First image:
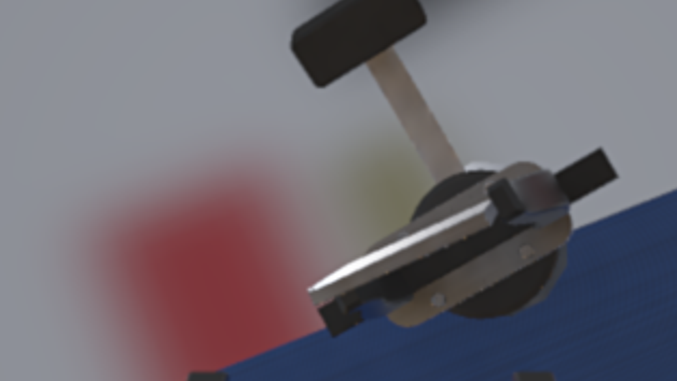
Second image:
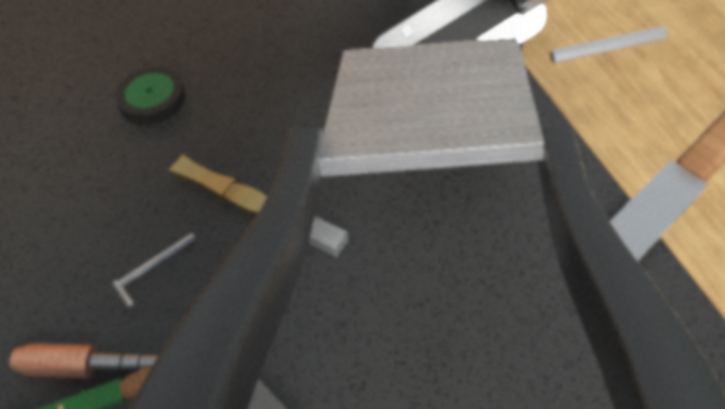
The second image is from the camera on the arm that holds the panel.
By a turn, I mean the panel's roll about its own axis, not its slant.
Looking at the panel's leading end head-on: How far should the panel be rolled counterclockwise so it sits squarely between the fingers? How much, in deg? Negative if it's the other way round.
5

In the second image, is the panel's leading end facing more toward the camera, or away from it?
Away

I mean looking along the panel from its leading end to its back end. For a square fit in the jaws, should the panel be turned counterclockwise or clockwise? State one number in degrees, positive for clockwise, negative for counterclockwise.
-5

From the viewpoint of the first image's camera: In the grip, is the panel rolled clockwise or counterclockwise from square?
Clockwise
